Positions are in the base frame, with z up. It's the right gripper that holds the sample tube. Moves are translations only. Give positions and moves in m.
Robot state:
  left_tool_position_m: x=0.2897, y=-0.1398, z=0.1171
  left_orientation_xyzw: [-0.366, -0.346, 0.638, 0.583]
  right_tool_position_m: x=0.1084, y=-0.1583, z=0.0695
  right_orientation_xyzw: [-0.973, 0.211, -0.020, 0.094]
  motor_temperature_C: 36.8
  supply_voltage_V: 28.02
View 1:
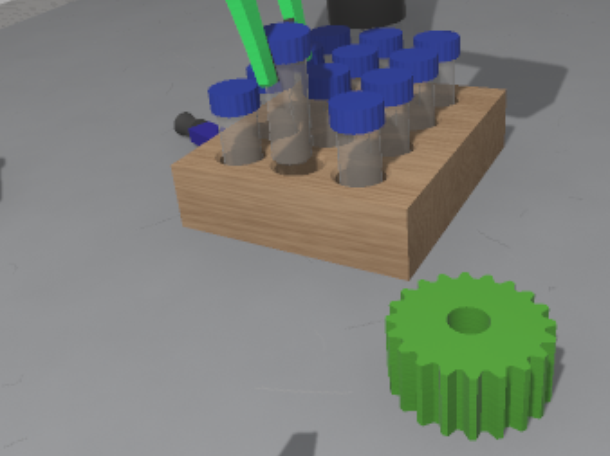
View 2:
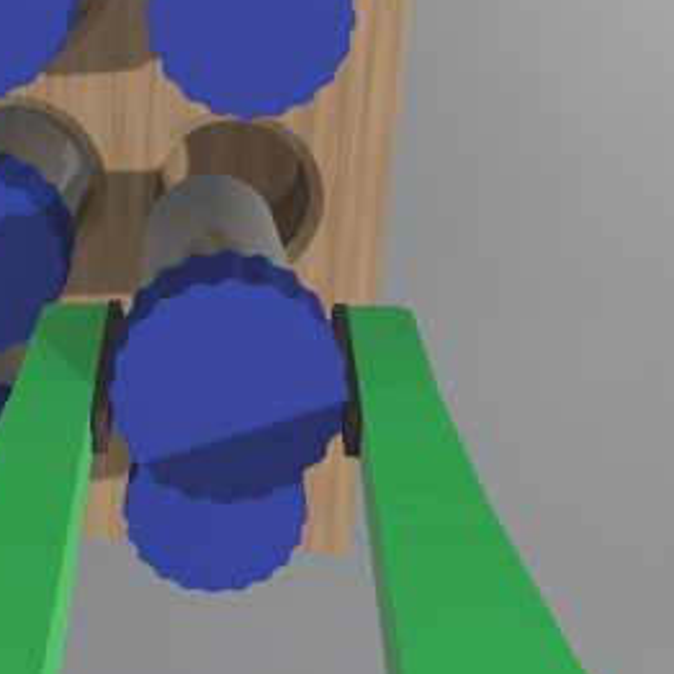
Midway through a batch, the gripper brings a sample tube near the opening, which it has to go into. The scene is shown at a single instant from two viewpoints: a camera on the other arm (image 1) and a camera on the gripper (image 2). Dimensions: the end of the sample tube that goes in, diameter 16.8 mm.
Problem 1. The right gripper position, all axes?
x=0.1084, y=-0.1583, z=0.0695

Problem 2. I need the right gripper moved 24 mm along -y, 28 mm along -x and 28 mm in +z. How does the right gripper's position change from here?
x=-0.0280, y=-0.0240, z=0.0280

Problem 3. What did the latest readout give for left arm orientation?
[-0.366, -0.346, 0.638, 0.583]
